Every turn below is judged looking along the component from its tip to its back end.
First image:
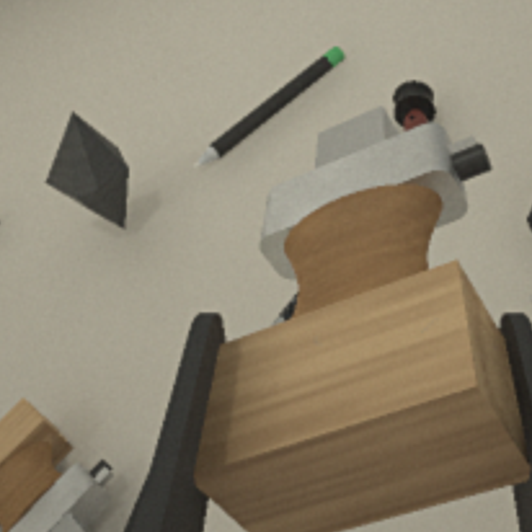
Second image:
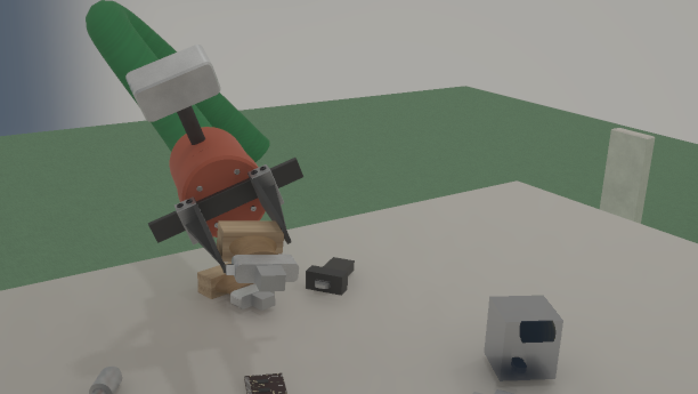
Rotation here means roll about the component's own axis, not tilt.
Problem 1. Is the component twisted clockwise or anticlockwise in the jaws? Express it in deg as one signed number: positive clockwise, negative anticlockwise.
27
